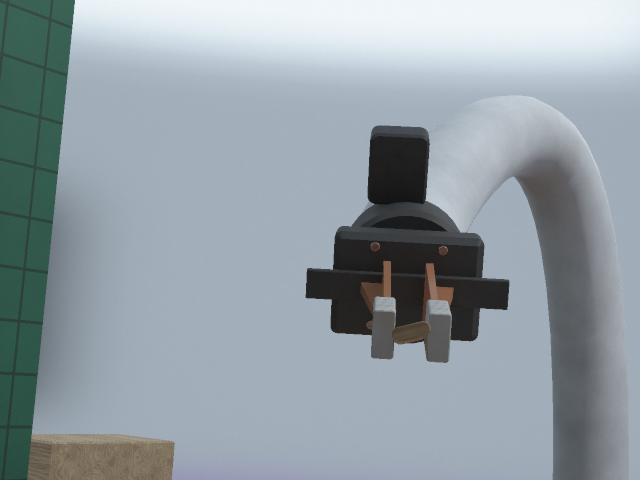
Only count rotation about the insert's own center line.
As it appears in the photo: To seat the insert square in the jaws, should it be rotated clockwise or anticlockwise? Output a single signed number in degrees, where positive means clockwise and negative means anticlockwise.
17
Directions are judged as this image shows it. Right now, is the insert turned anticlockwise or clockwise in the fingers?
Anticlockwise
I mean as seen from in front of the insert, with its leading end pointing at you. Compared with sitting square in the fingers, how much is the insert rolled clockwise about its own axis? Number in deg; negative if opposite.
-17
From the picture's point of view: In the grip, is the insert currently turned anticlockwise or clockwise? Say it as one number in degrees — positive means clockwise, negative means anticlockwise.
-17
